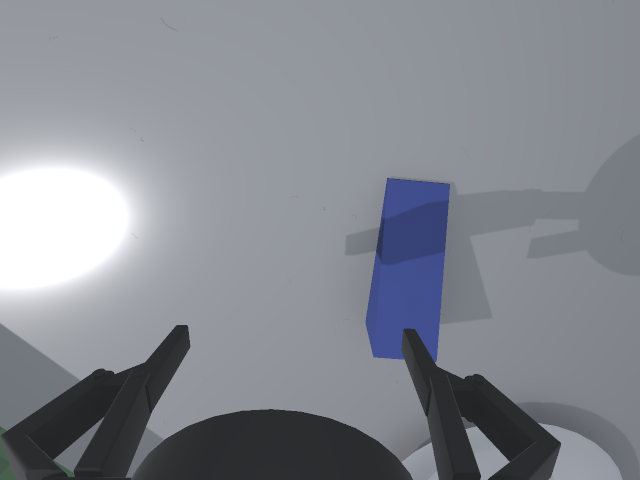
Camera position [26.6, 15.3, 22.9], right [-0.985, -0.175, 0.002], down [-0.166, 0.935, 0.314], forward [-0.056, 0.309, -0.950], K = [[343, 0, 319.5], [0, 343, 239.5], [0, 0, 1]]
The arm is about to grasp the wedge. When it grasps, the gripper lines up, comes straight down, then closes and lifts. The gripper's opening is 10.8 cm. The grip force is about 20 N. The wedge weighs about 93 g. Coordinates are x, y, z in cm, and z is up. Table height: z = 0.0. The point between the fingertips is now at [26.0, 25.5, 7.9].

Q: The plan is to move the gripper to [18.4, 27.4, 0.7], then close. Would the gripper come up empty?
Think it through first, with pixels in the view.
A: Open fingertips: [326, 316] and [472, 318]
Their height above the table: 0.7 cm
Way in: clear.
The fingers overlap it by 3.5 cm from their tips.
Width at the pads: 4.1 cm
Once gripped, the pads press on it head-on.
Weight: about 93 g
Center of mass: [405, 286], 2.9 cm horizontally from the middle of where it's gripped
The pads can hold that.
Answer: No.

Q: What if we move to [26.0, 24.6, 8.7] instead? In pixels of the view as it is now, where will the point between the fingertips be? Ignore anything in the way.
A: [298, 330]

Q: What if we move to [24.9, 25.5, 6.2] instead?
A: [316, 323]

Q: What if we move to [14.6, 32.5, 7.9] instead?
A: [467, 467]

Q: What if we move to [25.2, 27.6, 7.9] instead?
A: [305, 372]

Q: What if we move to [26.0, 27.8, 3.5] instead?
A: [295, 326]

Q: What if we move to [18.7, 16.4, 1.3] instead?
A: [440, 167]

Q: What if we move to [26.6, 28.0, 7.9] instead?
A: [276, 375]

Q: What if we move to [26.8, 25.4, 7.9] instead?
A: [279, 332]
